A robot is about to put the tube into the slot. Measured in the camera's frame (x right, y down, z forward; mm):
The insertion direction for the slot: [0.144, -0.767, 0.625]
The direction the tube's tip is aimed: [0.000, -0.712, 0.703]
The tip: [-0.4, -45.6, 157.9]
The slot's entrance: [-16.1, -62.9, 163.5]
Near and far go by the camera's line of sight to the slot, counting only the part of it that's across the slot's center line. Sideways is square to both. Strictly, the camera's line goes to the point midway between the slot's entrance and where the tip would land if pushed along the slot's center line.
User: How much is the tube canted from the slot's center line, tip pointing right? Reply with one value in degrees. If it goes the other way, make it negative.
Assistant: -6
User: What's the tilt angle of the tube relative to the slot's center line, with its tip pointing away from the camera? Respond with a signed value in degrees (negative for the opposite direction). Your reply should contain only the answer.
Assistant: 8
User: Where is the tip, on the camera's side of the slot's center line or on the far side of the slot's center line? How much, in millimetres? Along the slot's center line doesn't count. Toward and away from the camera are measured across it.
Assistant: far side, 0.9 mm
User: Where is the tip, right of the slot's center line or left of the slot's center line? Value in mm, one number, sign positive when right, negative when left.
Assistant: 19.1
